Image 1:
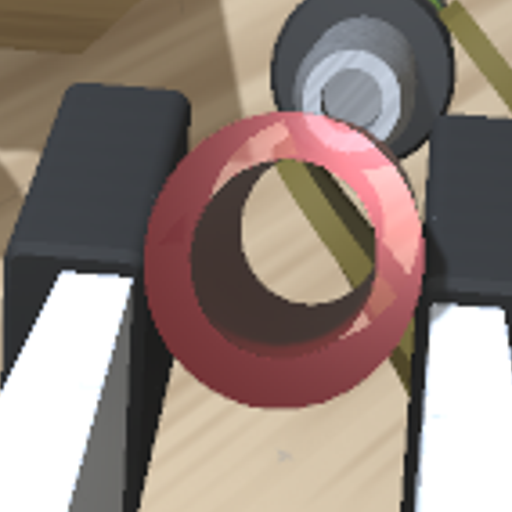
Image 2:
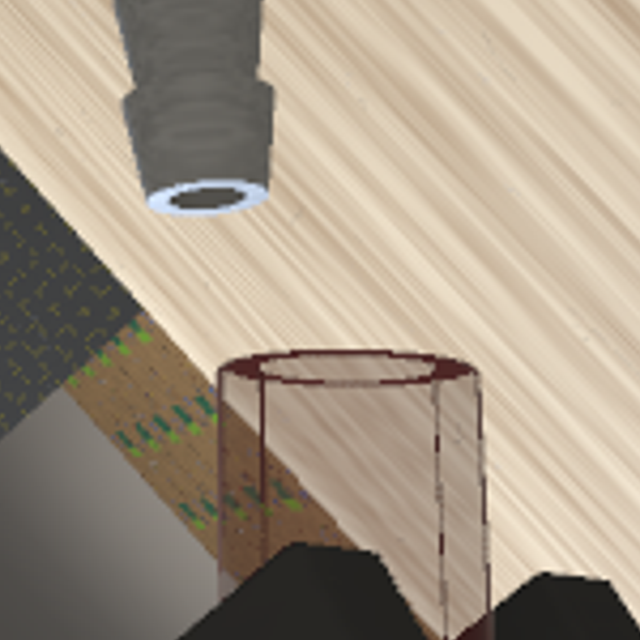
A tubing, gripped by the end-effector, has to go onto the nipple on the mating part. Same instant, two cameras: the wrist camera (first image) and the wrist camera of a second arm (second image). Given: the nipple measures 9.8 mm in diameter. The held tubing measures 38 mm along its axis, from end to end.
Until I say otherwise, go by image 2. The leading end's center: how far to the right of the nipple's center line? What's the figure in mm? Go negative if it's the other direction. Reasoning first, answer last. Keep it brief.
Leading end at (346, 368), nipple at (207, 198)
Gap along the axis ≈ 12.0 mm
Pushed straight on, it lands at (323, 174)
Its miss has a component of 118.7 px right
Scale that way ≈ 16.43 px/mm
Offset = 118.7 / 16.43 = 7.2 mm
So: +7.2
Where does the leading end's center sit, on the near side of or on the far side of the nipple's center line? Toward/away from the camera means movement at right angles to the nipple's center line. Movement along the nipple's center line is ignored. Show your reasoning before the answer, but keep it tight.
Leading end at (346, 368), nipple at (207, 198)
Gap along the axis ≈ 12.0 mm
Pushed straight on, it lands at (323, 174)
Its miss has a component of 14.8 px to the near side
Scale that way ≈ 4.52 px/mm
Offset = 14.8 / 4.52 = 3.3 mm
So: near side
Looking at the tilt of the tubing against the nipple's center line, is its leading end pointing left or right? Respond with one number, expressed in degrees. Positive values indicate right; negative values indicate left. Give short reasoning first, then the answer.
Leading end at (346, 368)
10 mm back along its center line: (352, 543)
If it were straight, that would be at (366, 541)
The difference has a component of 14.6 px left
At about 17.77 px/mm, that's 14.6 / 17.77 = 0.8 mm
Its tail end leans asin(0.8 / 10) = 5° that way, so its leading end points right
So: +5
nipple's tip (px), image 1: (351, 100)
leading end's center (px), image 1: (312, 227)
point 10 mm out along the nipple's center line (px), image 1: (346, 113)
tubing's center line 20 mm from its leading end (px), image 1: (299, 241)
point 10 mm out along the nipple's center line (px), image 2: (222, 356)
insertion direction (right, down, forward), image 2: [-0.03, -0.92, 0.38]
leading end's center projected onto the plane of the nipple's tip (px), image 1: (321, 204)
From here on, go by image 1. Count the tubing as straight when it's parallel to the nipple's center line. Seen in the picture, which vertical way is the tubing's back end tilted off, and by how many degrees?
Up, 6°
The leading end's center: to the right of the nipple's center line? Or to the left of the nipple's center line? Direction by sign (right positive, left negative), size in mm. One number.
-2.3
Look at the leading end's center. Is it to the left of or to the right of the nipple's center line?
left
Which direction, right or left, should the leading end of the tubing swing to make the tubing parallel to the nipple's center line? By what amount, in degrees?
1 degree right
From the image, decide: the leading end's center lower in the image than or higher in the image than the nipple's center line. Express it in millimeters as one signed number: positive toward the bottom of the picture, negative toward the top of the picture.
+7.6
